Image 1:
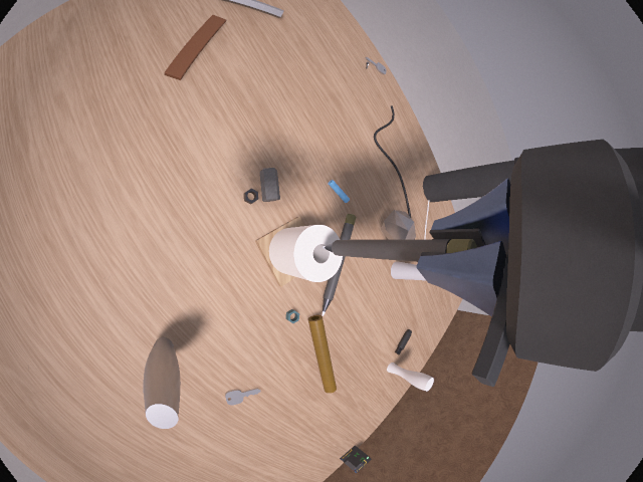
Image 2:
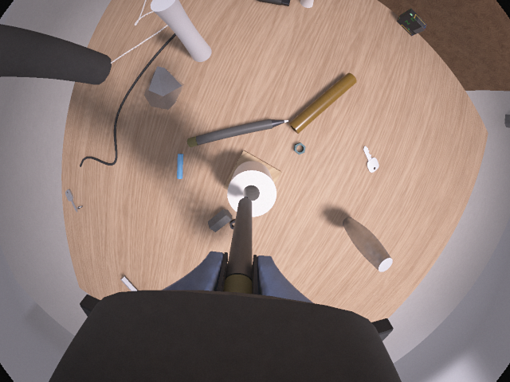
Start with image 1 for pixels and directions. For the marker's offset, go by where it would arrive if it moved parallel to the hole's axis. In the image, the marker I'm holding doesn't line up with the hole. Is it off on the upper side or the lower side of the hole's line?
upper
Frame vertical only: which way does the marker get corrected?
Toward the bottom
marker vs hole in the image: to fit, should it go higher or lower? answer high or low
low
